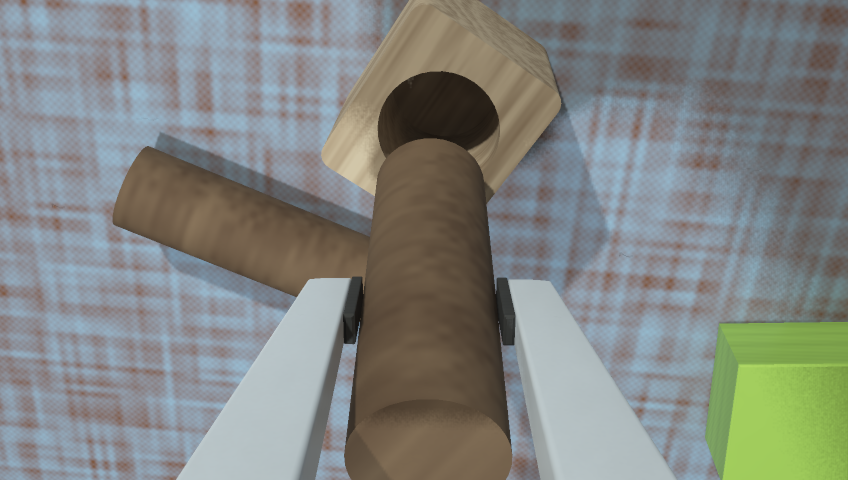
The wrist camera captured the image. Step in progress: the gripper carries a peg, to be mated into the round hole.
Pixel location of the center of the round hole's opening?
(438, 131)

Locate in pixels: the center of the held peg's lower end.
(430, 186)

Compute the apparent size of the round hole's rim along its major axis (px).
122 px

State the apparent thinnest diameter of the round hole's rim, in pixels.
116 px

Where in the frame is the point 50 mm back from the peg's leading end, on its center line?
(429, 332)

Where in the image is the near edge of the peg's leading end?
(437, 138)

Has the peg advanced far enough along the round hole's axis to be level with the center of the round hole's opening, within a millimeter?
No

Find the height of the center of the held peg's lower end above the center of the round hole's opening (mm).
7.7 mm

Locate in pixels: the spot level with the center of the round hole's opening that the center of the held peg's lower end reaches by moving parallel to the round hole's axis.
(432, 173)

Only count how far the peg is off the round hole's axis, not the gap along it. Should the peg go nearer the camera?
Yes

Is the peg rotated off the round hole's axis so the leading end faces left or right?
Left

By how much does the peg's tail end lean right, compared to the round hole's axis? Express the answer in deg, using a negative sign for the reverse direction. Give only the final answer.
4

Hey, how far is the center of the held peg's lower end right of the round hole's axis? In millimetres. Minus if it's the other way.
-0.2

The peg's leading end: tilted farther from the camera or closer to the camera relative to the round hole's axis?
Closer
